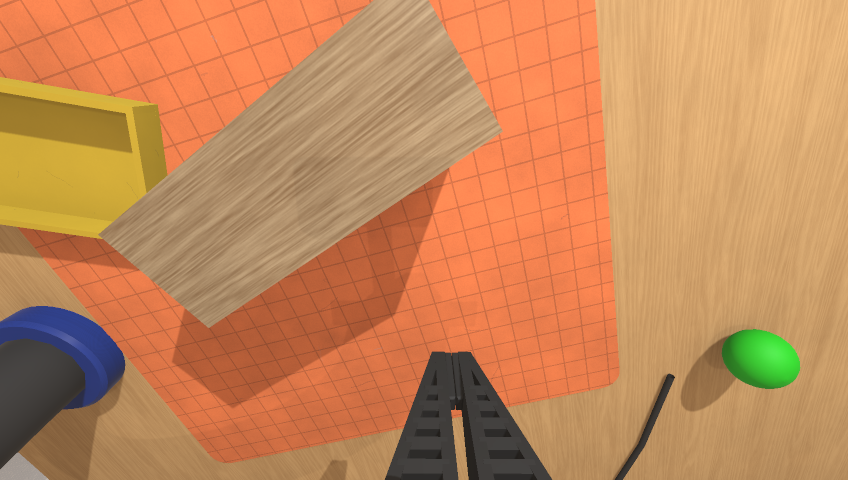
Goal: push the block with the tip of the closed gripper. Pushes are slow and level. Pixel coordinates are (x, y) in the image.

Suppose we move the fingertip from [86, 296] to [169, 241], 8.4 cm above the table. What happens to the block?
It slides along with almost no turn.
